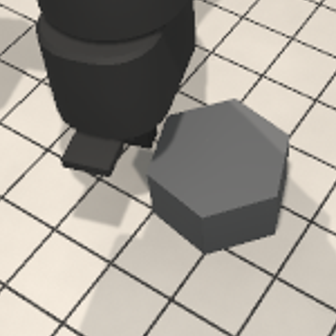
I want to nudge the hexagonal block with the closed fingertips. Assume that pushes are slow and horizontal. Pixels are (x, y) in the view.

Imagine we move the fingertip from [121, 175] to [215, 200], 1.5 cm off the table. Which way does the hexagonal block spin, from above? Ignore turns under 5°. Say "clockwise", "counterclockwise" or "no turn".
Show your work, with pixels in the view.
In the view, it goes mostly right.
The center of mass is at [220, 174].
The push's line passes below the center of mass.
Pushing right, below the center of mass, turns it counterclockwise.
Answer: counterclockwise
